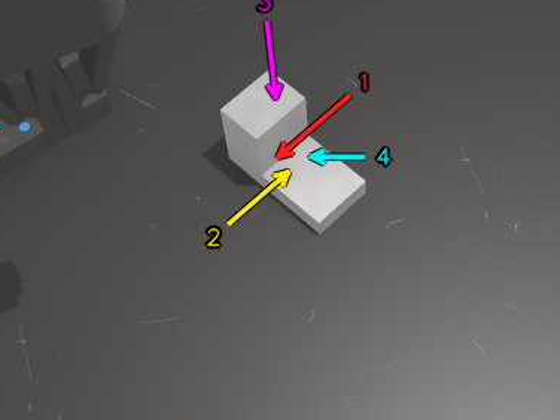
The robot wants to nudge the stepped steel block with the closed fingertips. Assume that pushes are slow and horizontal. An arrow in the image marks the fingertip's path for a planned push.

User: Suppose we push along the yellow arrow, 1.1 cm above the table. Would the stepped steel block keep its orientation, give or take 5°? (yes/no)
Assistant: no
